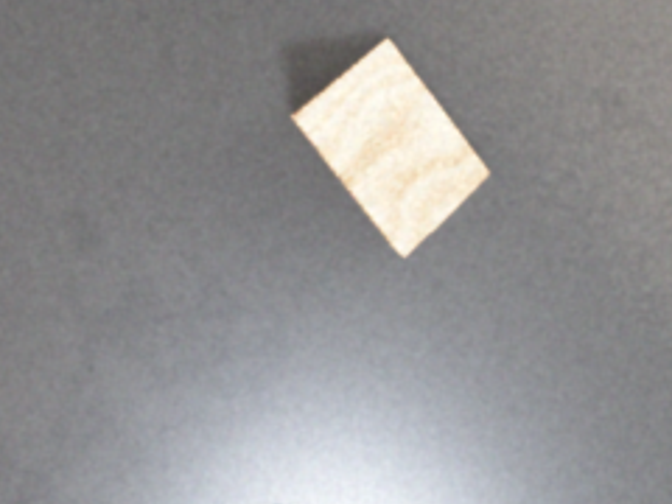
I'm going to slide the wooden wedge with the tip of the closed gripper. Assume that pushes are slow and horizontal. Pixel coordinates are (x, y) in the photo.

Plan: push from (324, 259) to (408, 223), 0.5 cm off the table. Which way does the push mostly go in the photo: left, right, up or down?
right

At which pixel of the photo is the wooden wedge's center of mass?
(380, 155)

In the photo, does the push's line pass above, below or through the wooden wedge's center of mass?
Below it

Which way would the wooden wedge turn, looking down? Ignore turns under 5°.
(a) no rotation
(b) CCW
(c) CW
b
